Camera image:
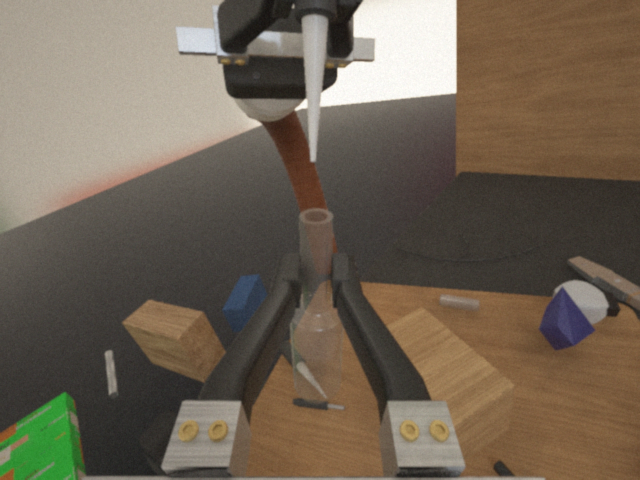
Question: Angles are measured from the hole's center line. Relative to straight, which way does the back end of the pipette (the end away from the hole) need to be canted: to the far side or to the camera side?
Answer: Camera side

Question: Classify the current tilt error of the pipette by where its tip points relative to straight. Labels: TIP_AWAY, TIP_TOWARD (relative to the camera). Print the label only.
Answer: TIP_TOWARD

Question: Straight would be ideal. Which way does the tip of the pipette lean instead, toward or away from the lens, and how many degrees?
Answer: Toward the lens, 18°

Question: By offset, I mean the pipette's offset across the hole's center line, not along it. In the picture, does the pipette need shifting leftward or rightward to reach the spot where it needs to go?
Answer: It needs shifting rightward.

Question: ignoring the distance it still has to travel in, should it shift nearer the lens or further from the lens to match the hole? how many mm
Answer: nearer the lens, 5 mm

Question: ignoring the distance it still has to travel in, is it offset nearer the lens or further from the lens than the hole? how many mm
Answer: further from the lens, 5 mm

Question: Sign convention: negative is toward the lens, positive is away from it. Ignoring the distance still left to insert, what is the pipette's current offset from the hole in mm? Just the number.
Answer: 5
